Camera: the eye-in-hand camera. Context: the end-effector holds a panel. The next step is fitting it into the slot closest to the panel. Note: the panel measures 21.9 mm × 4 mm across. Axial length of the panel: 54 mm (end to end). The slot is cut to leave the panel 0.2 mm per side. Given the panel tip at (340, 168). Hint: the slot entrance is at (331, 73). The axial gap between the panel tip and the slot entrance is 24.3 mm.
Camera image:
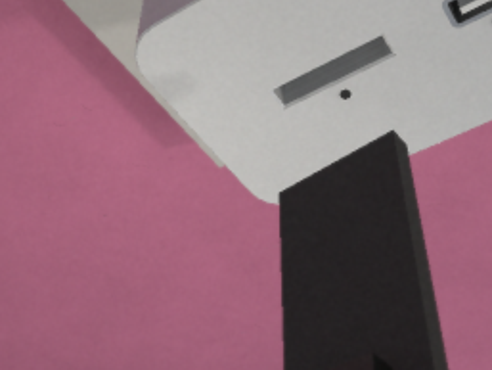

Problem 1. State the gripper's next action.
Roll the panel 6.4° clockwise, as seen from its rear end. Then slide it straight in.
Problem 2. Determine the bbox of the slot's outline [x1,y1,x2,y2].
[272, 37, 392, 107]
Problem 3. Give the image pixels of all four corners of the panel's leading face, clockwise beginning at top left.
(278, 191), (392, 128), (406, 143), (293, 204)
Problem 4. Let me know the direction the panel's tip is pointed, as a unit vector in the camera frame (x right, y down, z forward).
[0.00, -0.74, 0.67]
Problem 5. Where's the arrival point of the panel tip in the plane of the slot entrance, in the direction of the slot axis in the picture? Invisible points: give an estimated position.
(331, 73)
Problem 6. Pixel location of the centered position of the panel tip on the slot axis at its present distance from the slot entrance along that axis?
(340, 168)
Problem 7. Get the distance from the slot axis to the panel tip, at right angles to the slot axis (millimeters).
0 mm
